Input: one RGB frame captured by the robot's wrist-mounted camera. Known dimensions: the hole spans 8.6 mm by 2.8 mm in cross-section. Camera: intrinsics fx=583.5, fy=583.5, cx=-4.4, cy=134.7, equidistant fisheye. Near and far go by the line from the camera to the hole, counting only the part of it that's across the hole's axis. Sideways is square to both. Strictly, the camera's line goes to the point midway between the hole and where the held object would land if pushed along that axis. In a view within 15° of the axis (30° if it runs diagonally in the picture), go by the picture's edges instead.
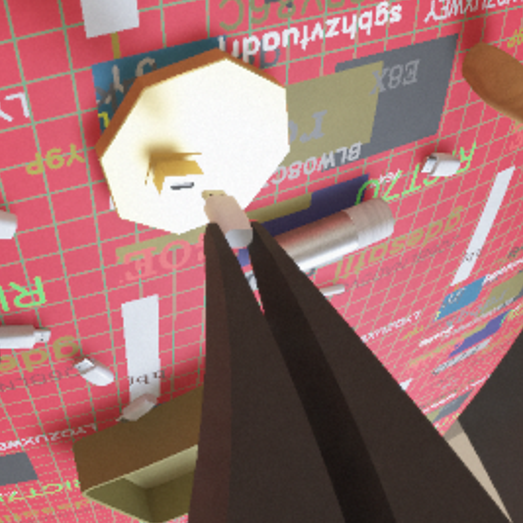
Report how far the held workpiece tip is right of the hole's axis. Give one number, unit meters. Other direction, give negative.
0.007
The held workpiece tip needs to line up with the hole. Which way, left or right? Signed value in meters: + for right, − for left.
-0.007
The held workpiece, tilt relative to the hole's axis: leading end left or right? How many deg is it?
1° right
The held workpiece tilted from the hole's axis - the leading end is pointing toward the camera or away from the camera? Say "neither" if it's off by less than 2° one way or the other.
Away
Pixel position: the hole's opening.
[182, 185]
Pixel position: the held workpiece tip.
[212, 192]
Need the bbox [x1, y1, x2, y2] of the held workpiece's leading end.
[200, 189, 225, 196]
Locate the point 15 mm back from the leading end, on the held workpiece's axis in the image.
[227, 218]
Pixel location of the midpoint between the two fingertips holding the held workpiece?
[229, 226]
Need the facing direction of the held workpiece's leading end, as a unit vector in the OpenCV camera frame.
[0.03, -0.42, 0.91]
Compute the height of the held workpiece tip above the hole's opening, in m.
0.007
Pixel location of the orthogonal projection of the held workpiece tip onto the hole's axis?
[190, 199]
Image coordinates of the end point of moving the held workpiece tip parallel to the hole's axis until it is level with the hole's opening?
[205, 179]
